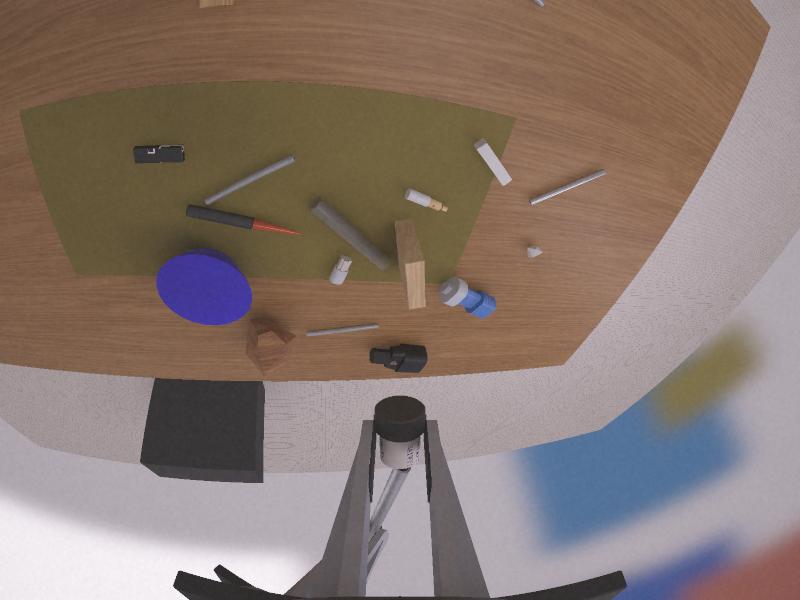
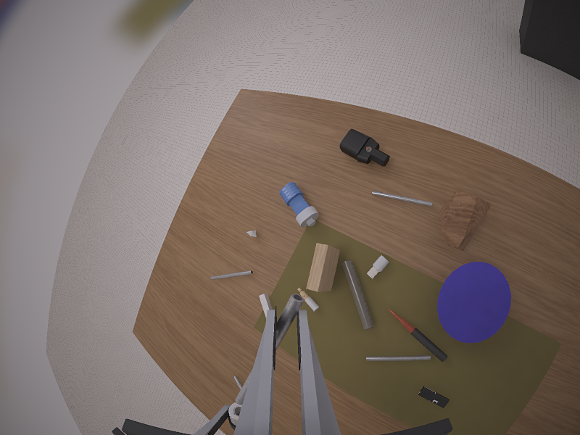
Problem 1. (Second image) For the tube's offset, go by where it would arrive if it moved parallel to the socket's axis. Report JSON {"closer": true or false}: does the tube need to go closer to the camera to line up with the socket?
{"closer": true}

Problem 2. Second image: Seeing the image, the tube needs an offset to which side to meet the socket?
The left

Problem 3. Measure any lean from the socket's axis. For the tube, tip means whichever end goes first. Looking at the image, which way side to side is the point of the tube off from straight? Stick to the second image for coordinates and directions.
Left

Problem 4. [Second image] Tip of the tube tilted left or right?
Left

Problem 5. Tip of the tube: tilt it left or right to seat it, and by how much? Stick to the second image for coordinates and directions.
Right by 20°

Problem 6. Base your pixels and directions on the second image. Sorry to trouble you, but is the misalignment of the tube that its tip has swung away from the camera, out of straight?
No

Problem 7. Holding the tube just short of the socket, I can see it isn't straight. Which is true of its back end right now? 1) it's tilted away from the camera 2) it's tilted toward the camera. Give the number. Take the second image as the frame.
1

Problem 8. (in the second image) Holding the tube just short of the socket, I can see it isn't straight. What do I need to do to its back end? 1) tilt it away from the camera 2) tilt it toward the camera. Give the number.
2
